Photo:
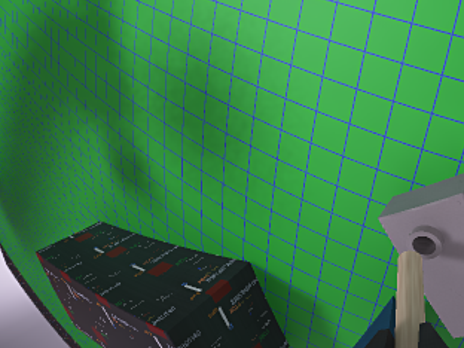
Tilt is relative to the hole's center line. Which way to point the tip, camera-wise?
Toward the camera.
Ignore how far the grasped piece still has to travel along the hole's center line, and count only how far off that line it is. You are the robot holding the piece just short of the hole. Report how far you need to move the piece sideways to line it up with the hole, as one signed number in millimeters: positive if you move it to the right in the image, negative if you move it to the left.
+2.4 mm
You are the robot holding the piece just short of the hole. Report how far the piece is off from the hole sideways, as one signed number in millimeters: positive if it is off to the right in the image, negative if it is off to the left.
-2.4 mm
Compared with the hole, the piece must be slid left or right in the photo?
Right
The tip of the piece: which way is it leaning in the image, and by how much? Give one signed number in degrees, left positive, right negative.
15°
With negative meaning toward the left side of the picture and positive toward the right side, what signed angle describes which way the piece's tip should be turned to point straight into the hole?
+15°
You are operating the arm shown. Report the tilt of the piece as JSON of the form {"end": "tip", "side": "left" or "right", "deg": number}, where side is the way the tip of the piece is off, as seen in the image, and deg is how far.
{"end": "tip", "side": "left", "deg": 15}
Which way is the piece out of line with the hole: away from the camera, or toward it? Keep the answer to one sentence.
It is out of line away from the camera.
